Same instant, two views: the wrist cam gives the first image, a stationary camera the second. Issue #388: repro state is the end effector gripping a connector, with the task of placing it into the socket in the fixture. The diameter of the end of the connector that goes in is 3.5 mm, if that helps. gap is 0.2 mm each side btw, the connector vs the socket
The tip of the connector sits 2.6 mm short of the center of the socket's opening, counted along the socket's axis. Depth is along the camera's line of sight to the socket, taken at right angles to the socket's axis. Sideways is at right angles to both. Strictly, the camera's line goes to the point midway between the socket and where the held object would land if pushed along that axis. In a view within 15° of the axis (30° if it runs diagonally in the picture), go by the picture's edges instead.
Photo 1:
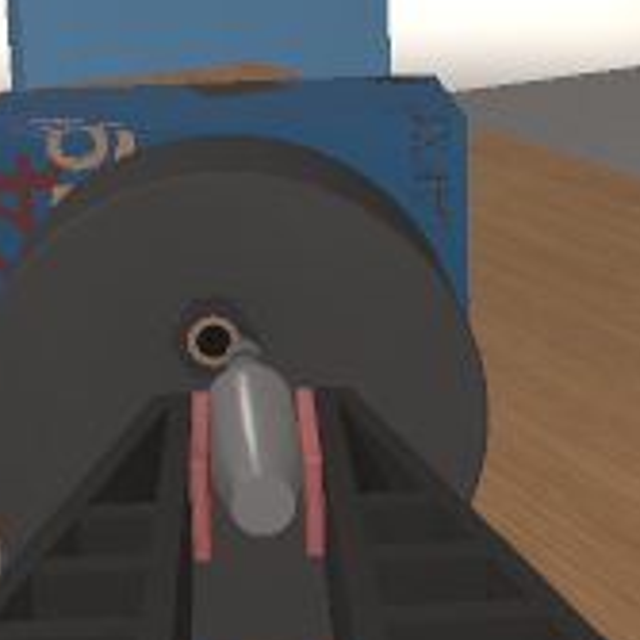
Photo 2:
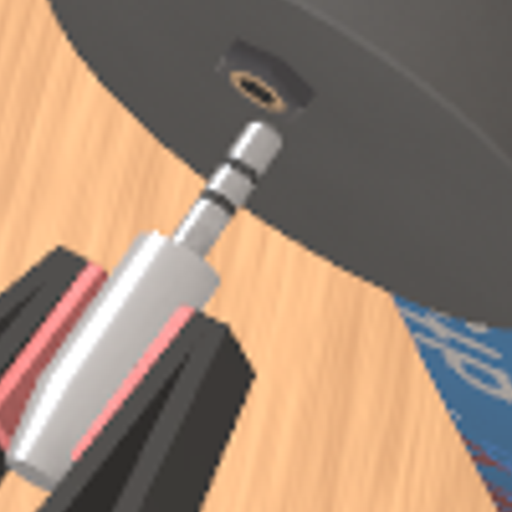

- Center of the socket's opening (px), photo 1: (213, 341)
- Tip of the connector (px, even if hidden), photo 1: (241, 352)
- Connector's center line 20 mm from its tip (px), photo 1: (252, 428)
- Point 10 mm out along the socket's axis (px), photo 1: (212, 375)
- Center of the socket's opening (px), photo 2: (257, 91)
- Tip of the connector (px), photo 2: (268, 129)
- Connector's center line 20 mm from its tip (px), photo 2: (139, 317)
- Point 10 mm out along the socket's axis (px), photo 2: (190, 181)
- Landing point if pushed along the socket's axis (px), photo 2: (285, 105)
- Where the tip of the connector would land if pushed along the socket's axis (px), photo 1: (241, 344)
